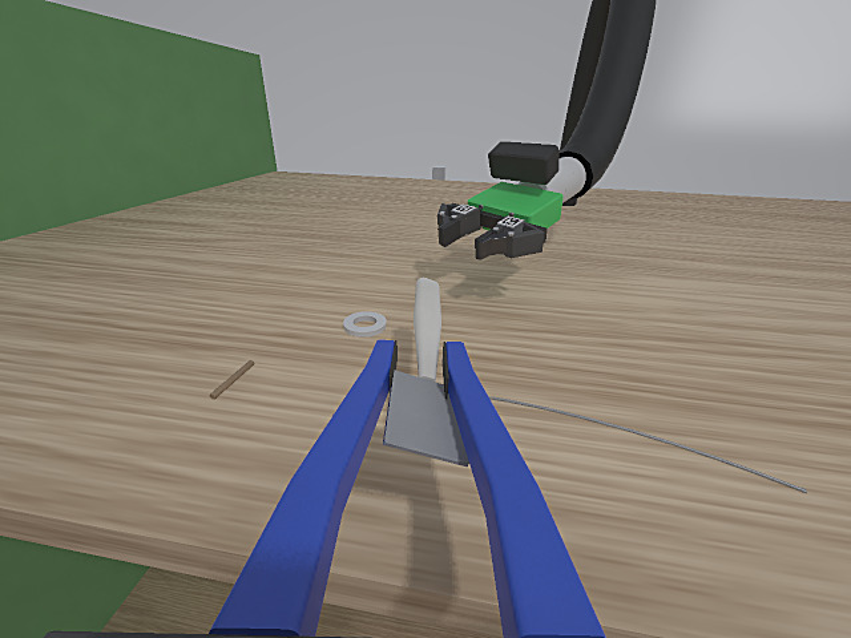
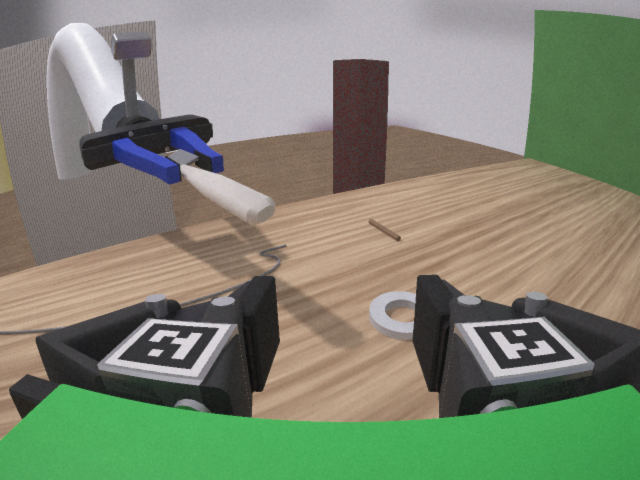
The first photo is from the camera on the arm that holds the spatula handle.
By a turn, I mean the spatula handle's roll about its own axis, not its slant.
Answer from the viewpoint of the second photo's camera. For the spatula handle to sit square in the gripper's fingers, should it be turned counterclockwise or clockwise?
clockwise
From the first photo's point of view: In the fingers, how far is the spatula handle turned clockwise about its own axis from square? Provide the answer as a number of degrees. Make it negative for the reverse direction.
+18
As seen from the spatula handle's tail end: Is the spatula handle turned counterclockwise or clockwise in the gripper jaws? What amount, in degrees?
clockwise, 18 deg
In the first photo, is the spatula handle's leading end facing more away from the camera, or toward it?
away
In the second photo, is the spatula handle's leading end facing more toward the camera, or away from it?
toward
